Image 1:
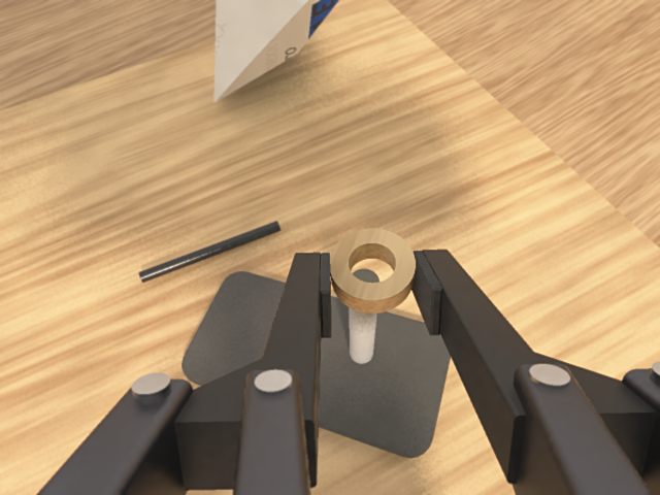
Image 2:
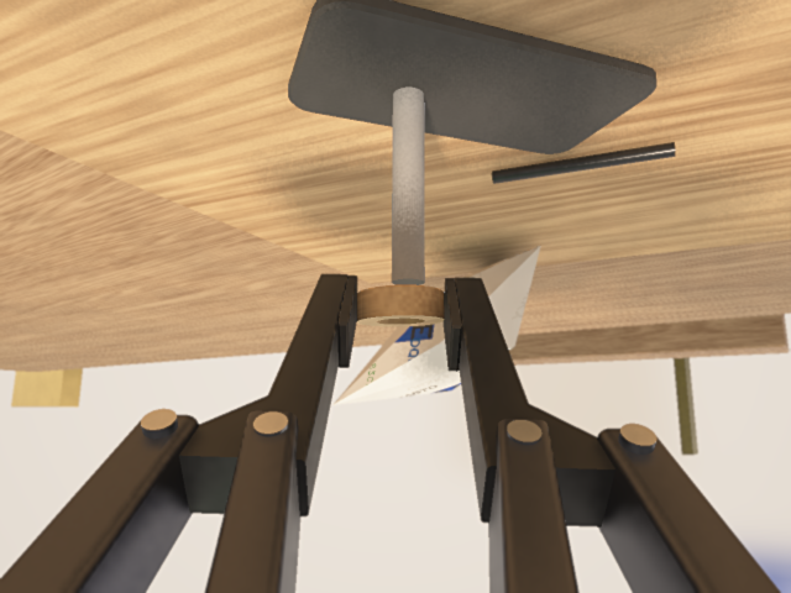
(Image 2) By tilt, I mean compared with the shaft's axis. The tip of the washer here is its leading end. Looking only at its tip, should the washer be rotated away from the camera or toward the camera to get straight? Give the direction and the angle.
Away from the camera, 2°

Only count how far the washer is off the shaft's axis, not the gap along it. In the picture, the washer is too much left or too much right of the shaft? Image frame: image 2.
Too much left

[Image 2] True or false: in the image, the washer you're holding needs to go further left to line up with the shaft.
False

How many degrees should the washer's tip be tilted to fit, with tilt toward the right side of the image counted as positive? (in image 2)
2°

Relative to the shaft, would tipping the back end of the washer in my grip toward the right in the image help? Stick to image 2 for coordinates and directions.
No

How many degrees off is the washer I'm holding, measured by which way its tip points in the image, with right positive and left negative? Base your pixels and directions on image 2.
-2°
